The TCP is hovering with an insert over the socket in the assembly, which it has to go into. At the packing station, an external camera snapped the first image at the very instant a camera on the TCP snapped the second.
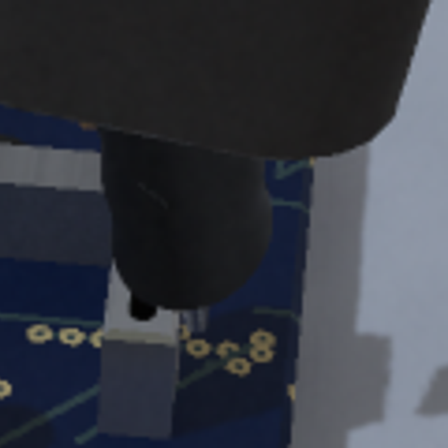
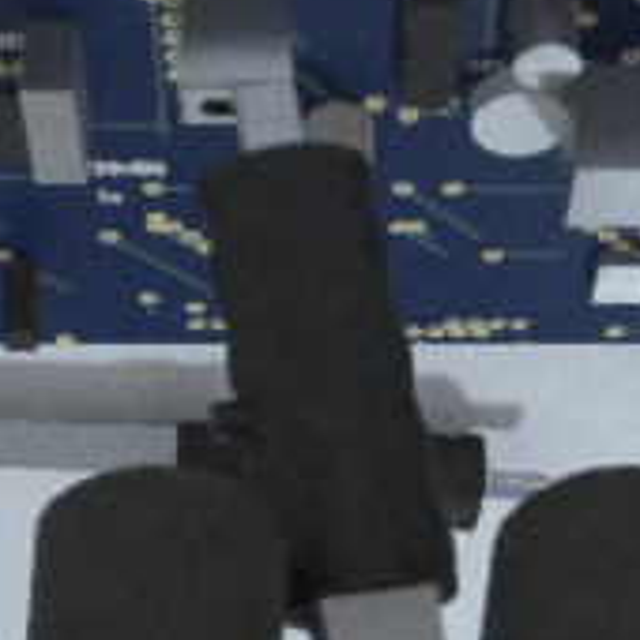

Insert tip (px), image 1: (201, 304)
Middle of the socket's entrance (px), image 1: (144, 293)
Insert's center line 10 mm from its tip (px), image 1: (186, 184)
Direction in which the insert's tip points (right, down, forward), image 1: [0.08, 0.57, 0.82]
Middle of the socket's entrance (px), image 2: (236, 107)
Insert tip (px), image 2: (263, 88)
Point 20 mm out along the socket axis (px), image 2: (232, 388)
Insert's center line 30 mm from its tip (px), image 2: (359, 553)
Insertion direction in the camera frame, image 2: [0.00, -0.91, 0.42]
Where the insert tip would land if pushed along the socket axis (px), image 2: (263, 74)
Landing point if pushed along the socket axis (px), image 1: (200, 319)
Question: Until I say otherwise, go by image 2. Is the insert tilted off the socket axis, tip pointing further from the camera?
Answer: No
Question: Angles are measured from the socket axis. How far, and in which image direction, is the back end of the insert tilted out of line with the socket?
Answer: 10.6° to the right
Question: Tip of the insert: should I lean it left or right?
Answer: Right.
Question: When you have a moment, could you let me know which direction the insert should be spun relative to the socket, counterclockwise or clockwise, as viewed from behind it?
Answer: Counterclockwise
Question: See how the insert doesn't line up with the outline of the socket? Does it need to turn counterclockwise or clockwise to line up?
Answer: counterclockwise
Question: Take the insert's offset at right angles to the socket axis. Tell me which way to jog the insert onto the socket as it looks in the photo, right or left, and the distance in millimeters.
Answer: Left, 1.6 millimeters
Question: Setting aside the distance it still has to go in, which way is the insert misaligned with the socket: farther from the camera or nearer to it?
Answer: Nearer
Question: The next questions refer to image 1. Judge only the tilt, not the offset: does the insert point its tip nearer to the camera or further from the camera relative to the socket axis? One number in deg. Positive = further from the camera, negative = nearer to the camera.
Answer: 10.2
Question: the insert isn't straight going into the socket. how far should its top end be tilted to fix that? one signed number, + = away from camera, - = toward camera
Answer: +10.2°
